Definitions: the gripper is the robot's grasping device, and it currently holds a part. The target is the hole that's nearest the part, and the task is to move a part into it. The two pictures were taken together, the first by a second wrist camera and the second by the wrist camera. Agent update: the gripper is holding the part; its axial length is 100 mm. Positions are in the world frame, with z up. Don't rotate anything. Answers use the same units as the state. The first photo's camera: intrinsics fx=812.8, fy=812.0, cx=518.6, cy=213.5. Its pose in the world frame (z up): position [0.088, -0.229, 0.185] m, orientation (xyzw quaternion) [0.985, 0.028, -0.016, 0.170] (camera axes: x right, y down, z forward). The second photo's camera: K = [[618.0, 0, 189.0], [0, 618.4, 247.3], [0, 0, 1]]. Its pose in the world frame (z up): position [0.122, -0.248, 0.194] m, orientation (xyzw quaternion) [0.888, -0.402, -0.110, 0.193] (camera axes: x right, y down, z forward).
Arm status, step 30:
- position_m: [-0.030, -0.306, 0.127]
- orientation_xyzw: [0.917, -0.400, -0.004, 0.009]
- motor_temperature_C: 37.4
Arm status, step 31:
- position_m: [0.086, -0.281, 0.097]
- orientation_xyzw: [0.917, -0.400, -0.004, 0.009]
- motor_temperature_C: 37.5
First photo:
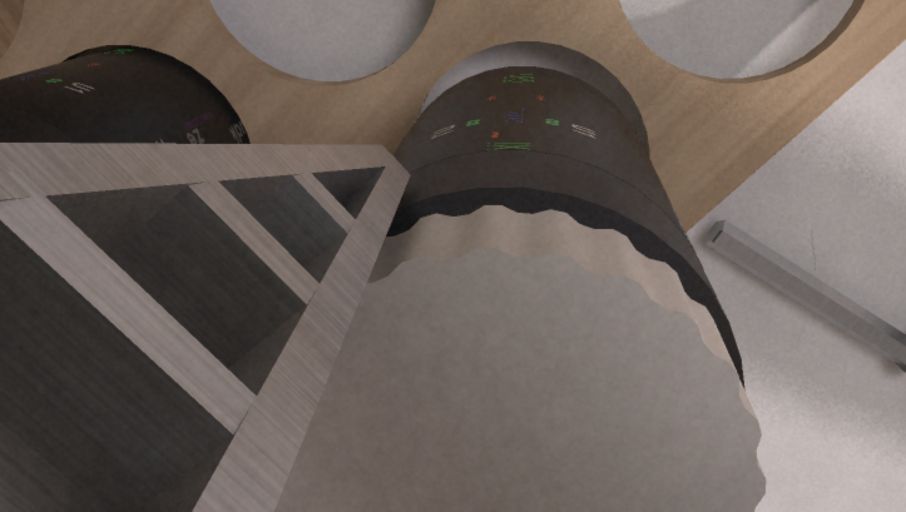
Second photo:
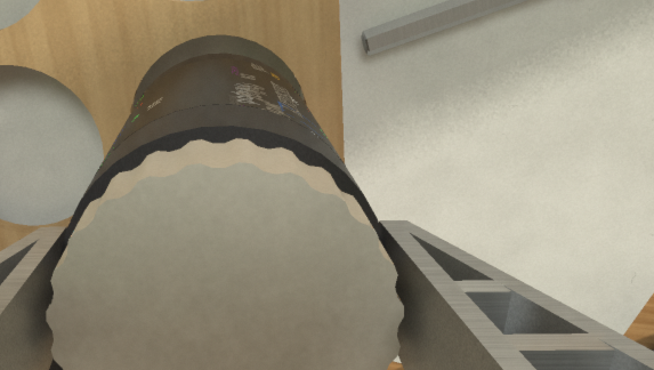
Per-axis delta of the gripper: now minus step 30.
[0.116, 0.025, -0.030]
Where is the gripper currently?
[0.086, -0.281, 0.097]
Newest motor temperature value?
37.5 C
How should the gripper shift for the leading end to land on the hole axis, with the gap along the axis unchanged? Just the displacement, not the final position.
[0.001, 0.001, 0.000]
